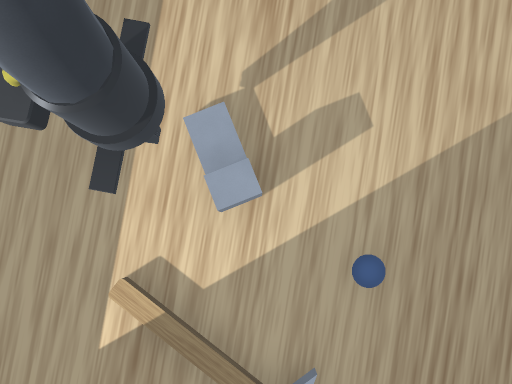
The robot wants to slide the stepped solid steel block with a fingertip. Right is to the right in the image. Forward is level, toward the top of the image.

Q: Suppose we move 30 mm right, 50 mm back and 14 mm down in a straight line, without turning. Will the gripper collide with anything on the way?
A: No.
